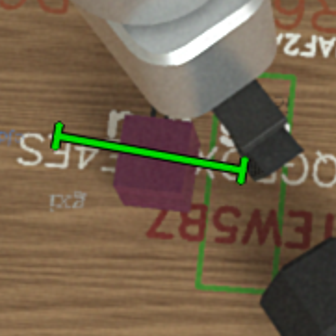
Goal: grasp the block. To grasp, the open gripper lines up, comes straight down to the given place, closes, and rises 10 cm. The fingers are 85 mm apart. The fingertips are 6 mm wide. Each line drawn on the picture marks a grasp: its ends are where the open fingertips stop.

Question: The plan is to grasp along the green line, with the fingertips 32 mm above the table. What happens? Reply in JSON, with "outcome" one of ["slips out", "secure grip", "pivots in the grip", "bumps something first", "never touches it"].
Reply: {"outcome": "never touches it"}
